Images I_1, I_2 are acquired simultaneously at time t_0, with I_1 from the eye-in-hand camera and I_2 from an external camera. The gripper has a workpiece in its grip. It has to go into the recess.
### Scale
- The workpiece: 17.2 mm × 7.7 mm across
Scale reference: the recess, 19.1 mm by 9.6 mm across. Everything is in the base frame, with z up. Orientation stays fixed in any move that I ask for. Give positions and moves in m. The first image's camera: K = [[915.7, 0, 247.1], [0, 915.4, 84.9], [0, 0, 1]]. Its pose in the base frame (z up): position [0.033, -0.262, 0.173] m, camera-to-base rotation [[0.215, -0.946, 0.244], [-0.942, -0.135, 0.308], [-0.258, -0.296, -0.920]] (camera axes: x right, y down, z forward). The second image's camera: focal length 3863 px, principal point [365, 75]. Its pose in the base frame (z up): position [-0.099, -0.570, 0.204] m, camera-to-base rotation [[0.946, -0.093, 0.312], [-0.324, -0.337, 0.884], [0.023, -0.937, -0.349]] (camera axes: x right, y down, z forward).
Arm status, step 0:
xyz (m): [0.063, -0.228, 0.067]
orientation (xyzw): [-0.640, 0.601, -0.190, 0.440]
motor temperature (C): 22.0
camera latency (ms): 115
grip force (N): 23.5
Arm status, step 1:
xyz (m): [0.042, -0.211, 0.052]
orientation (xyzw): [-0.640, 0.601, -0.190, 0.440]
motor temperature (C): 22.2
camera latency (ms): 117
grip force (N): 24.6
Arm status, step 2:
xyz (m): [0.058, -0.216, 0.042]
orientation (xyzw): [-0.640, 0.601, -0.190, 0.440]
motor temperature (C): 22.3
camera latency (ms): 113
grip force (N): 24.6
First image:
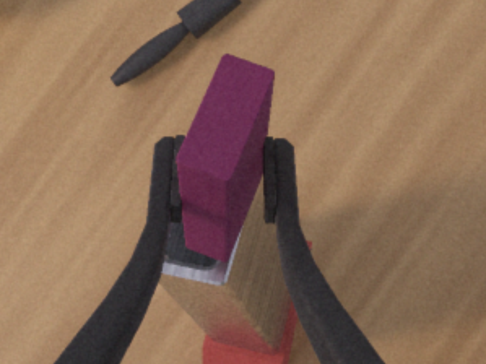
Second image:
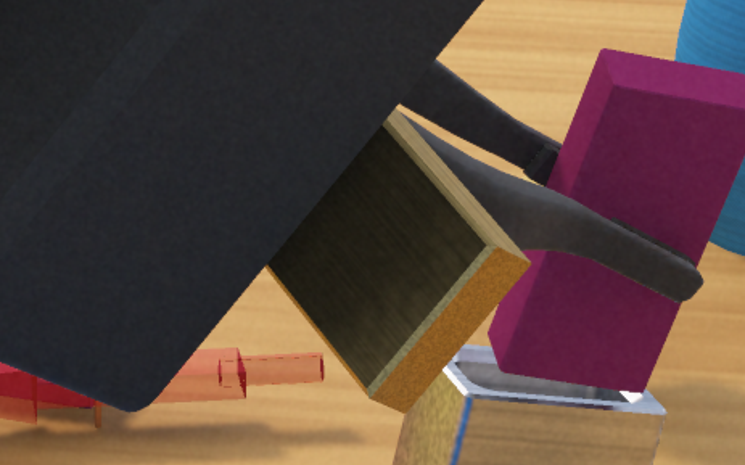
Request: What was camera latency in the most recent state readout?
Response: 113 ms
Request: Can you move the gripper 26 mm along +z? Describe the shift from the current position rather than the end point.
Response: [0.000, 0.000, 0.026]
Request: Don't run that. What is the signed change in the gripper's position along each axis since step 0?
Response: [-0.005, 0.012, -0.025]
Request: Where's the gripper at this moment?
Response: [0.058, -0.216, 0.042]
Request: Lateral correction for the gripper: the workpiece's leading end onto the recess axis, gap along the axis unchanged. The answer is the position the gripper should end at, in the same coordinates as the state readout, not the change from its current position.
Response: [0.059, -0.211, 0.042]
